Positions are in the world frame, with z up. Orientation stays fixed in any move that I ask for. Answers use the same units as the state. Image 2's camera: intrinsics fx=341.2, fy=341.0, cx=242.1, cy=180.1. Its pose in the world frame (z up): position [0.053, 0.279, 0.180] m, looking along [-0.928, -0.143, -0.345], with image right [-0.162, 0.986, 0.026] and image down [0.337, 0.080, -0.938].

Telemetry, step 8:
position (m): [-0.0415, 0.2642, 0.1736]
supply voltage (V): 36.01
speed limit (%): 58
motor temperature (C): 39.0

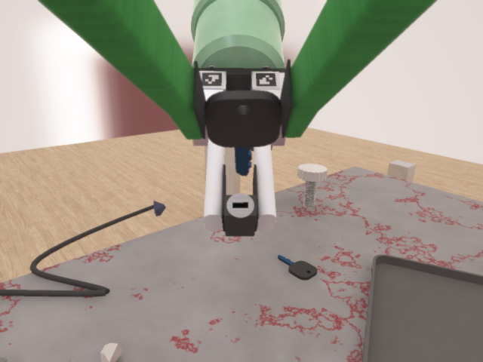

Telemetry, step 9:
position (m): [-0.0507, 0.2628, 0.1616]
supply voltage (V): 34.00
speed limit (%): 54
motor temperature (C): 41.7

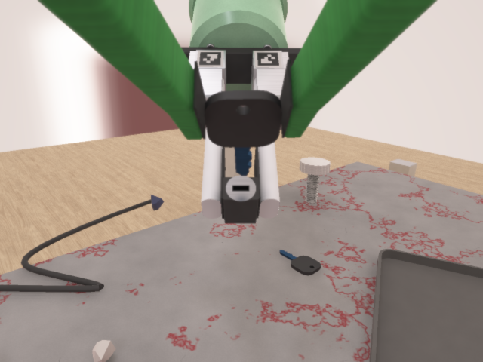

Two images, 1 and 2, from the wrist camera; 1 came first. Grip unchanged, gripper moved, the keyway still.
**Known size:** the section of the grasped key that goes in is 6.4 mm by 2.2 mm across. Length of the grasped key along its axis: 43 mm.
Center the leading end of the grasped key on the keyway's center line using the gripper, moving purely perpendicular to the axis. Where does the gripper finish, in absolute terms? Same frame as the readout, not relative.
[-0.0499, 0.2618, 0.1611]
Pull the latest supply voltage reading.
34.00 V
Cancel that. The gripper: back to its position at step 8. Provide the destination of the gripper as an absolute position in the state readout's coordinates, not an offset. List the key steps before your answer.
Now at [-0.0507, 0.2628, 0.1616]
Move by [0.0092, 0.0014, 0.0120]
x: -0.0507 + 0.0092 = -0.0415
y: 0.2628 + 0.0014 = 0.2642
z: 0.1616 + 0.0120 = 0.1736
Answer: [-0.0415, 0.2642, 0.1736]
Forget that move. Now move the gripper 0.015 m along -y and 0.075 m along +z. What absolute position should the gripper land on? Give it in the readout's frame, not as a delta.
[-0.0507, 0.2478, 0.2366]
